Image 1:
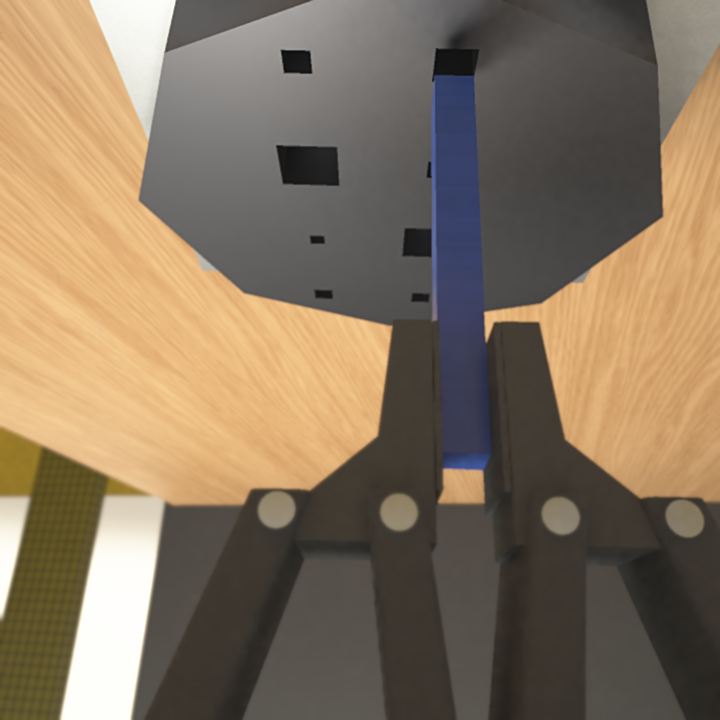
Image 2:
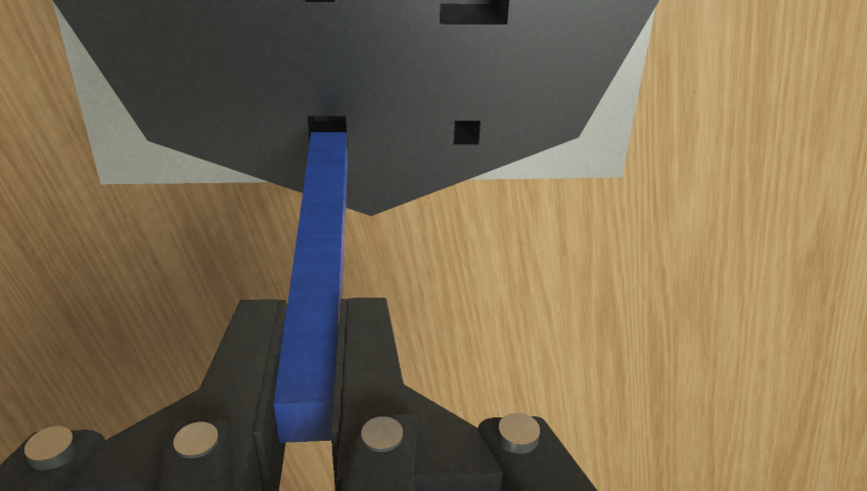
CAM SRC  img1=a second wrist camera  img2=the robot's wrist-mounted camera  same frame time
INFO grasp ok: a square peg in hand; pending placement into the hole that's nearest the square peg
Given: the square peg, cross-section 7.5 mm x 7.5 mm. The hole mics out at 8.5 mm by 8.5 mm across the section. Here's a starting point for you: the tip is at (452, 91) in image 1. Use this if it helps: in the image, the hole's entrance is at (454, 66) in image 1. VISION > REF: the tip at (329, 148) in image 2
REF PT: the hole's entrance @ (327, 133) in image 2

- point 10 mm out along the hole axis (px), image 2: (325, 152)
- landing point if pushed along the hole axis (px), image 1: (451, 64)
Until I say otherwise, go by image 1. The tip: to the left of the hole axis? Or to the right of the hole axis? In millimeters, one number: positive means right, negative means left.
-1
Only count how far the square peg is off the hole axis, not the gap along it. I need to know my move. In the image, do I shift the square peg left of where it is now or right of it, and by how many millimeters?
Right of it, 1 mm
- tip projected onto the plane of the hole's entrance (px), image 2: (330, 135)
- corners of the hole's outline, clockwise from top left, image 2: (307, 116), (346, 115), (347, 151), (309, 151)
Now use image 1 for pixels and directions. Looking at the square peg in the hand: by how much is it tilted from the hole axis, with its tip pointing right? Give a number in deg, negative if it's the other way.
0
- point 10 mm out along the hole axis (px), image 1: (455, 104)
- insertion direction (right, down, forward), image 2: [-0.09, -0.54, 0.84]
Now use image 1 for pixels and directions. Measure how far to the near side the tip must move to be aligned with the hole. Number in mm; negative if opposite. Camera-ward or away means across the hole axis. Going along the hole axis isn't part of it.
0
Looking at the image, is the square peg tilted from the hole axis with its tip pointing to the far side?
yes
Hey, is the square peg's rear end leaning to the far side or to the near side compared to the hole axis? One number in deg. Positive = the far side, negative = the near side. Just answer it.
-3
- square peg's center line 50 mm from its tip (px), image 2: (317, 294)
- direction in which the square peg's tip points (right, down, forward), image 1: [0.04, -0.89, 0.45]
